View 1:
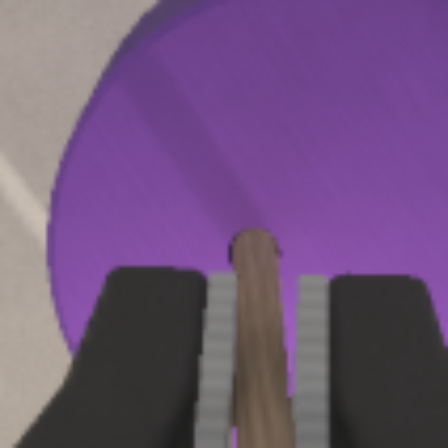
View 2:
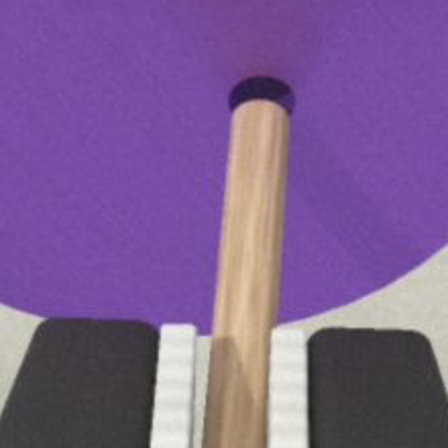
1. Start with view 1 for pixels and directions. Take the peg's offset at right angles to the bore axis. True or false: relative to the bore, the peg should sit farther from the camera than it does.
True
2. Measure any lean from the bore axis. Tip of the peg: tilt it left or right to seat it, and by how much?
Right by 2°
